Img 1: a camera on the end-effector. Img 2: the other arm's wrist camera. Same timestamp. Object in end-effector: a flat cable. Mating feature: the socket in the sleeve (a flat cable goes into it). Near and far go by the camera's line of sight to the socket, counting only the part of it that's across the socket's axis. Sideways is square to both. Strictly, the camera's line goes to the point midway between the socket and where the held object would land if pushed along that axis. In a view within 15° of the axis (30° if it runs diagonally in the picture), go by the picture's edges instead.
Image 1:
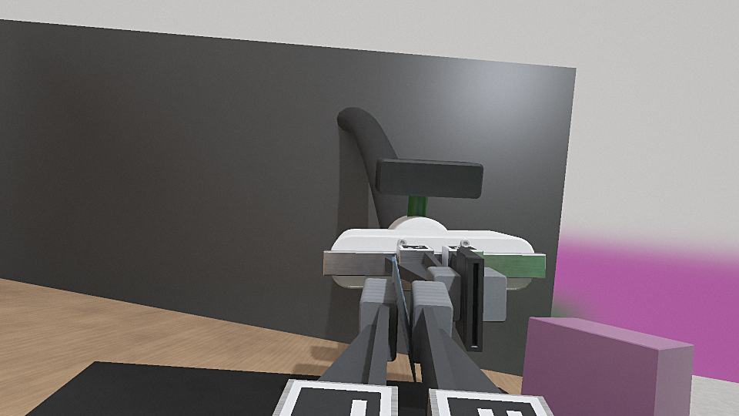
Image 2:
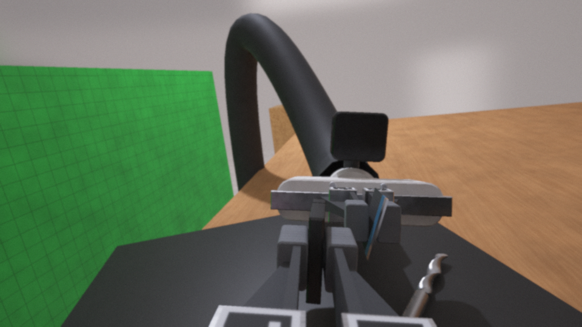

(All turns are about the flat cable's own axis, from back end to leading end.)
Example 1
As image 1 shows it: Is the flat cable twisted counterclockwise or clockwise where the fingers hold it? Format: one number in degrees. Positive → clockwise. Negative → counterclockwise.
-14.5
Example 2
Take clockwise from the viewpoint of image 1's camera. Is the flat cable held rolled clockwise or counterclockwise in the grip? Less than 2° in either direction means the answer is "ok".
counterclockwise
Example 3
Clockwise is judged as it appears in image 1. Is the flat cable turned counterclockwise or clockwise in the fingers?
counterclockwise
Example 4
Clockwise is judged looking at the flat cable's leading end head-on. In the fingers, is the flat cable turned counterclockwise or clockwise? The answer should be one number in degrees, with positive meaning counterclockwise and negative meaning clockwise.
-14.5
